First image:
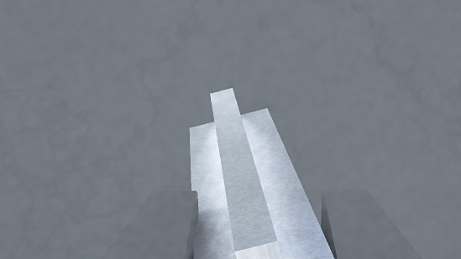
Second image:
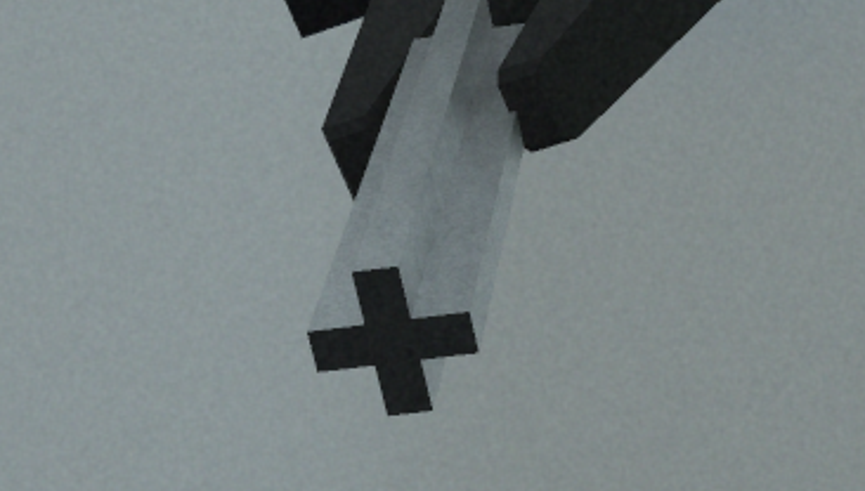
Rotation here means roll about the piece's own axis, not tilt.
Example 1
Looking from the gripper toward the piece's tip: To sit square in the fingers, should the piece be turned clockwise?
yes
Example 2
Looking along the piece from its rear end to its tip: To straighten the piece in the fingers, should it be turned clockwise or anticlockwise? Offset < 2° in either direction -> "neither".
clockwise
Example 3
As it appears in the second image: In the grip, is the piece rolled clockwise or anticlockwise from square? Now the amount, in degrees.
13° clockwise
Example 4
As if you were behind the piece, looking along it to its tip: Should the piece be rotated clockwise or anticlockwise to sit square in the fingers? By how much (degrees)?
13° clockwise
